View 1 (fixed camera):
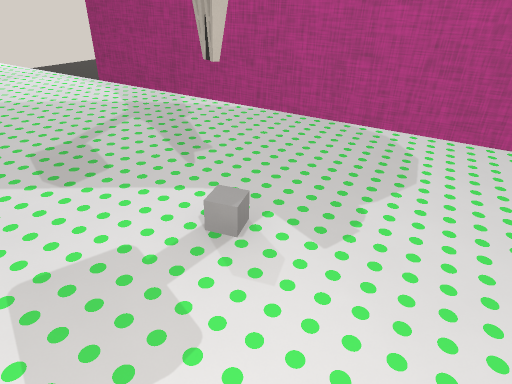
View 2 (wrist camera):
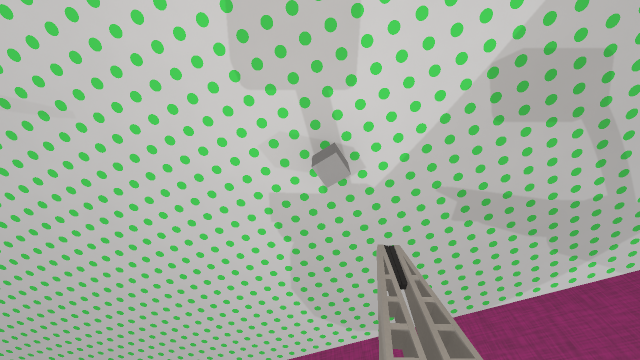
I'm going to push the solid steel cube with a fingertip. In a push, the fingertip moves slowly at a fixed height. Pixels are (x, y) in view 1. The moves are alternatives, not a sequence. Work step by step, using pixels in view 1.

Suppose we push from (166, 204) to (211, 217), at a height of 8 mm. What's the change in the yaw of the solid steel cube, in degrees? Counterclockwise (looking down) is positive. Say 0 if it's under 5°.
Center of mass: (227, 210)
Looking along the push, its line passes 8 mm right of the center of mass.
Pushing on the right turns it counterclockwise.
Answer: 33

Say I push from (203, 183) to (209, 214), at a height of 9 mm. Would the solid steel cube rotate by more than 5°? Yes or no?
Center of mass: (227, 210)
Looking along the push, its line passes 11 mm right of the center of mass.
Pushing on the right turns it counterclockwise.
Answer: Yes

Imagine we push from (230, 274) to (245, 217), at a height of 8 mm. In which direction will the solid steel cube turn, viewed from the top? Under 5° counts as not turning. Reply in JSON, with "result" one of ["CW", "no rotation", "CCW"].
Center of mass: (227, 210)
Looking along the push, its line passes 12 mm right of the center of mass.
Pushing on the right turns it counterclockwise.
Answer: {"result": "CCW"}

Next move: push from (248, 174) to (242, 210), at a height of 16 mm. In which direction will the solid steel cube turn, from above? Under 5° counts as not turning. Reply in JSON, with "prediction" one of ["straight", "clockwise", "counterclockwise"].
Center of mass: (227, 210)
Looking along the push, its line passes 10 mm left of the center of mass.
Pushing on the left turns it clockwise.
Answer: {"prediction": "clockwise"}

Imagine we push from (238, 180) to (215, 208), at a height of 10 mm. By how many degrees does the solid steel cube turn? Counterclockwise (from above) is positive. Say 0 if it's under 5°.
Center of mass: (227, 210)
Looking along the push, its line passes 8 mm right of the center of mass.
Pushing on the right turns it counterclockwise.
Answer: 39

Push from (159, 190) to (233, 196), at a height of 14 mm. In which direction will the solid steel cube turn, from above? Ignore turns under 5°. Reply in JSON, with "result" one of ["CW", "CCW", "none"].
Center of mass: (227, 210)
Looking along the push, its line passes 12 mm left of the center of mass.
Pushing on the left turns it clockwise.
Answer: {"result": "CW"}

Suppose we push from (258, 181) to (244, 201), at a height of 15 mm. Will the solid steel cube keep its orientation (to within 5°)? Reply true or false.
Center of mass: (227, 210)
Looking along the push, its line passes 9 mm left of the center of mass.
Pushing on the left turns it clockwise.
Answer: false
